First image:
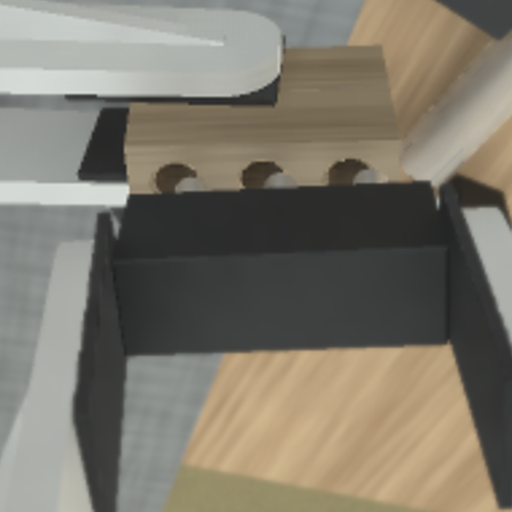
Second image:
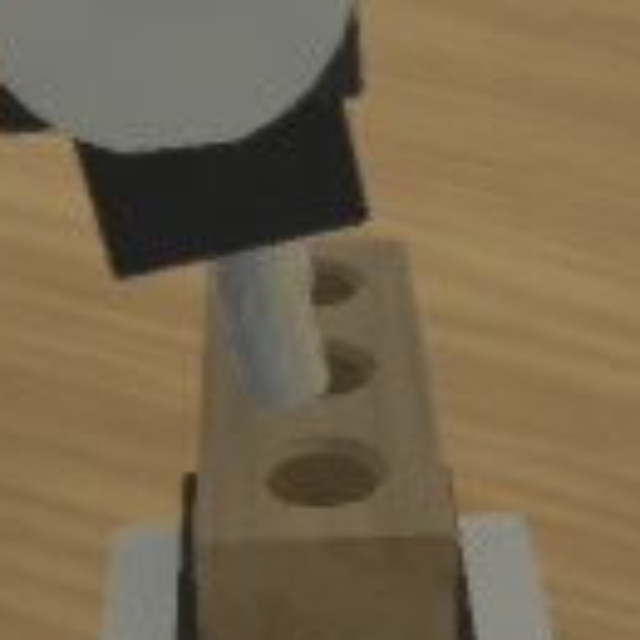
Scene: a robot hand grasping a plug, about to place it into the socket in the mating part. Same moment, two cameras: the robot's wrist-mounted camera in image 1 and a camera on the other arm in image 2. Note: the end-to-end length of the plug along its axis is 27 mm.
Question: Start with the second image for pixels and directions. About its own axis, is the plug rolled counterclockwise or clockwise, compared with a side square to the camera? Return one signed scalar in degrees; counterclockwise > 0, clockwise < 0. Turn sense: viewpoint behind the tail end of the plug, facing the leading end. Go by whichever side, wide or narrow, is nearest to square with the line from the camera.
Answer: -4
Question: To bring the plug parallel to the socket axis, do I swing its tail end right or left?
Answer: Right
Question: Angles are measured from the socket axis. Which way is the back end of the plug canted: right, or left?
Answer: It's canted left.
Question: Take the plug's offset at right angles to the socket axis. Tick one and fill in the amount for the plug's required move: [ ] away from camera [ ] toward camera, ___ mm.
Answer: Toward camera, 2 mm
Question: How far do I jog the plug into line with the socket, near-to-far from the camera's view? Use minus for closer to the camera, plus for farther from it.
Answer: -2 mm
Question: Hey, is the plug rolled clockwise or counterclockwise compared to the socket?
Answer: Counterclockwise
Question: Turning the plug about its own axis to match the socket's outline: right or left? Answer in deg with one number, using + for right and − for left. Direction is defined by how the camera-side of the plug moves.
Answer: -2
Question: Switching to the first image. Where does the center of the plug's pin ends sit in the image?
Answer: (280, 188)
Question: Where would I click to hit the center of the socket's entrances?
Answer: (262, 181)
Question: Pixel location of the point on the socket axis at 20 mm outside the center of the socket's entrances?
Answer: (265, 285)
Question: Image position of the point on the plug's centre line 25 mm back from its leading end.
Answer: (281, 295)
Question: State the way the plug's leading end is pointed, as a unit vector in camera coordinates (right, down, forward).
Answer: [0.05, -0.39, 0.92]
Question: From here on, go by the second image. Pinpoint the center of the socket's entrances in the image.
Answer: (314, 367)
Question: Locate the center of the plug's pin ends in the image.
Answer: (276, 289)
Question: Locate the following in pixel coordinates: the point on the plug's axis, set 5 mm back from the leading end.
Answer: (257, 216)
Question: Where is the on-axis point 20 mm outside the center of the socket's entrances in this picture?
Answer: (307, 48)
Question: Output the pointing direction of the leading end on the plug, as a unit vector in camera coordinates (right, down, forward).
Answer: [0.23, 0.88, 0.41]
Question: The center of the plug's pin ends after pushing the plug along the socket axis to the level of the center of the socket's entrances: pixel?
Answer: (277, 350)
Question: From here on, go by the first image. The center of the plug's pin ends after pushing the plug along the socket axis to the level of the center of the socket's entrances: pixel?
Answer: (279, 169)
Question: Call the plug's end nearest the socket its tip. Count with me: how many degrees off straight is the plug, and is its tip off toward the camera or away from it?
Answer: 11 degrees, away from the camera.
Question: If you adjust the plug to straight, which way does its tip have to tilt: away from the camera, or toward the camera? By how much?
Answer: Toward the camera, 11 degrees
